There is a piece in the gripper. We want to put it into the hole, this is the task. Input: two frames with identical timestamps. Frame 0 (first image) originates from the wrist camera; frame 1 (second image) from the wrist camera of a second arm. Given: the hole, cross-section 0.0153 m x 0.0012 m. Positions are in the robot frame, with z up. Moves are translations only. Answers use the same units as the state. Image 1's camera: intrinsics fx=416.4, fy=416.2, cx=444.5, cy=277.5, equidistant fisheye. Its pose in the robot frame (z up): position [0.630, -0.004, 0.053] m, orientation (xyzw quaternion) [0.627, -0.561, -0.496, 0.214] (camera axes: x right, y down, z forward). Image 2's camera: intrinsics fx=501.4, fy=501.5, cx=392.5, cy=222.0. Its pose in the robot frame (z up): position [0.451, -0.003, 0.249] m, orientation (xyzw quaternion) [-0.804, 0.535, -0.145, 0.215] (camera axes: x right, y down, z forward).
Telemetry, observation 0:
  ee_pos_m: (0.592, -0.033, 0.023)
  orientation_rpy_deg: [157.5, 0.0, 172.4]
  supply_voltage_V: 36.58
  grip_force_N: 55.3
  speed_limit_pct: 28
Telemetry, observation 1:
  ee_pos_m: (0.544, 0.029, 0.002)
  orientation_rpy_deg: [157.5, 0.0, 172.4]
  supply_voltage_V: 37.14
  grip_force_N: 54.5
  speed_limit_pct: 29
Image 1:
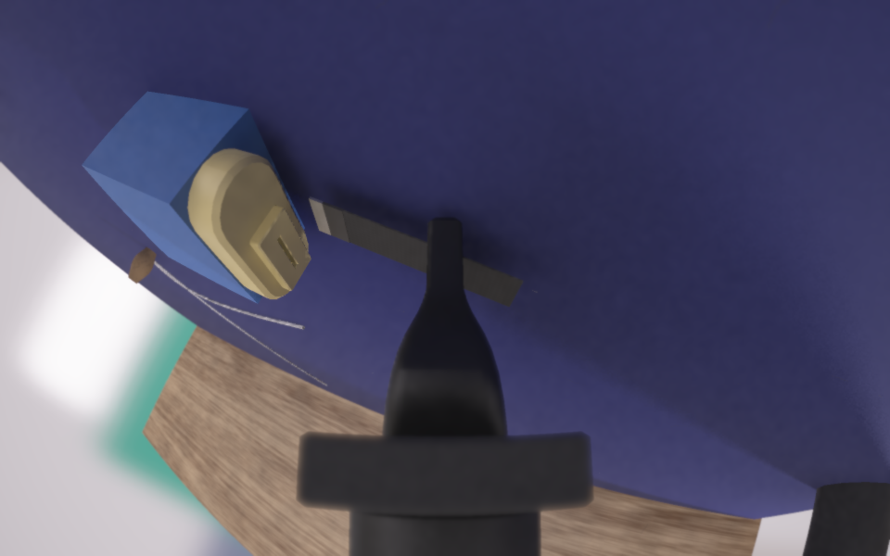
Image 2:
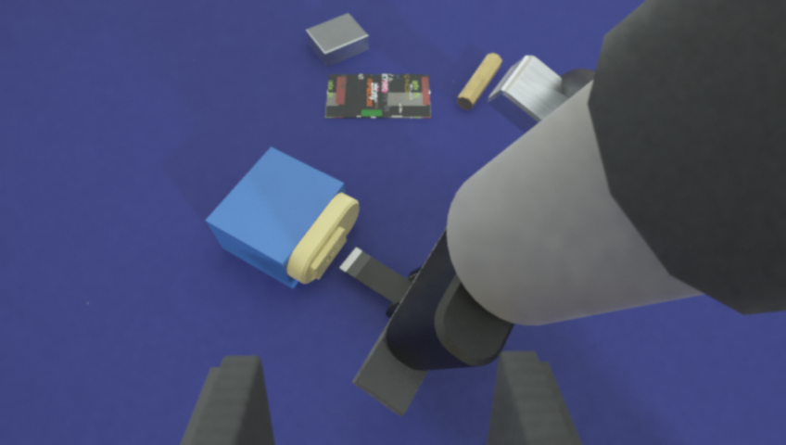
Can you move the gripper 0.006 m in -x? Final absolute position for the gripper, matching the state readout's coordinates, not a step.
(0.538, 0.029, 0.002)
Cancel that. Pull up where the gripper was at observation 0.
(0.592, -0.033, 0.023)
